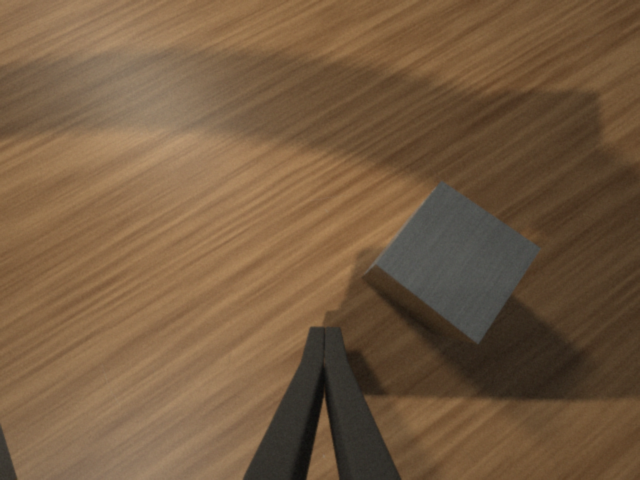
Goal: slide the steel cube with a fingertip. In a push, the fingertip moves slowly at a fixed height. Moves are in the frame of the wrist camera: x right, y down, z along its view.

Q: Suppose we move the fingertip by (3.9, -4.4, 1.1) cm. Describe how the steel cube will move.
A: It slides, and turns clockwise by about 40° (seen from above).

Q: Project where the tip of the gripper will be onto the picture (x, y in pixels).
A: (397, 253)

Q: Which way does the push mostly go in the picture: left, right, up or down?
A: up
